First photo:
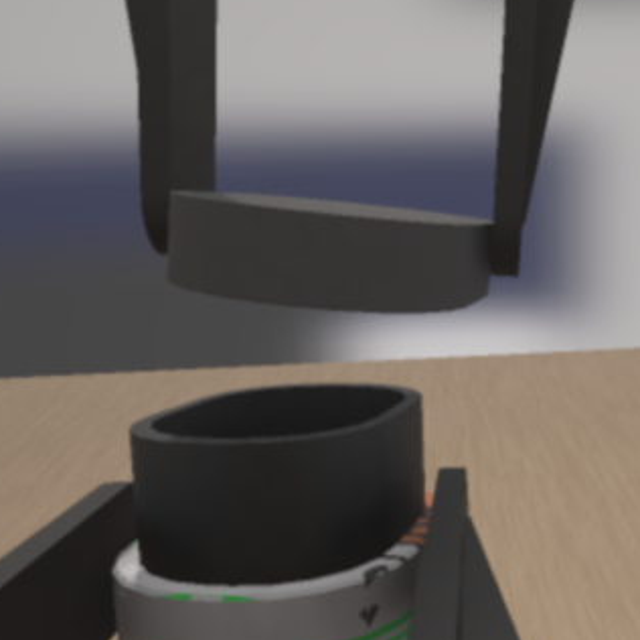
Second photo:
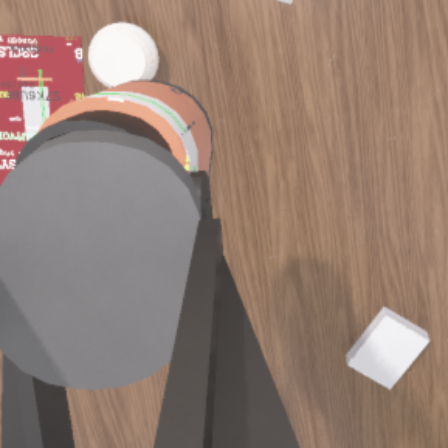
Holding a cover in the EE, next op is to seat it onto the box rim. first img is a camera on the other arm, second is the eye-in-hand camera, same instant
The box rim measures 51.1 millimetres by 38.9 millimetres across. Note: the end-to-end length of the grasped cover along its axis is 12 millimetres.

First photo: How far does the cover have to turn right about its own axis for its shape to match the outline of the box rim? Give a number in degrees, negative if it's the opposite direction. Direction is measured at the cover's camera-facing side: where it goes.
-1

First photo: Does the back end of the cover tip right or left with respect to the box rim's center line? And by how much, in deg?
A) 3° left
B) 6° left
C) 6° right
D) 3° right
C

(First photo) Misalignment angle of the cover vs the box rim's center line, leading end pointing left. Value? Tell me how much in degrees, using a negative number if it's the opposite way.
6

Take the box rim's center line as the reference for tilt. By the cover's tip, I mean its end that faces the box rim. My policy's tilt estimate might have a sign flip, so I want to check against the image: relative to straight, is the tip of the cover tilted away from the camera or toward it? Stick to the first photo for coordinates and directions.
The tip is tilted away from the camera.

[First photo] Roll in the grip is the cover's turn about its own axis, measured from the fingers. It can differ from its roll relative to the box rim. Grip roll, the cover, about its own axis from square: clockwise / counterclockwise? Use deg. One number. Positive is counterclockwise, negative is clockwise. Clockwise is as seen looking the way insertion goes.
-9

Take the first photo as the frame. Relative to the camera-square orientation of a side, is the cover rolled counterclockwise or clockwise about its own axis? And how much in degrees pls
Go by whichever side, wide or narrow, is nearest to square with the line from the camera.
Clockwise, 19°

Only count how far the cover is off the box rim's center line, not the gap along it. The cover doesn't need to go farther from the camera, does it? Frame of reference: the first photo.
Yes, it does.

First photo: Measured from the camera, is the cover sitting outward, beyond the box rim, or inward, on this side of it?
Inward
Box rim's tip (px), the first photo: (288, 407)
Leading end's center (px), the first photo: (342, 285)
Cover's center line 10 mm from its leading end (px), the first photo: (346, 221)
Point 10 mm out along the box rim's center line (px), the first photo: (284, 346)
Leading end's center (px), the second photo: (102, 249)
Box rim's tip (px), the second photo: (84, 218)
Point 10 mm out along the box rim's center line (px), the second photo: (72, 230)
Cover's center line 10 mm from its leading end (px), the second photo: (95, 266)
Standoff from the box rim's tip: 19.6 mm
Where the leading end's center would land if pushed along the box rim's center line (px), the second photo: (123, 224)
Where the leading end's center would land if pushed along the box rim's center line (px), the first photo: (347, 408)

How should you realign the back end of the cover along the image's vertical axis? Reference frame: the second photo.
Tilt it up

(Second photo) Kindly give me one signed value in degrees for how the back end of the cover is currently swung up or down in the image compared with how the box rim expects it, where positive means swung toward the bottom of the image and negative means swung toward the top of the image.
+3°
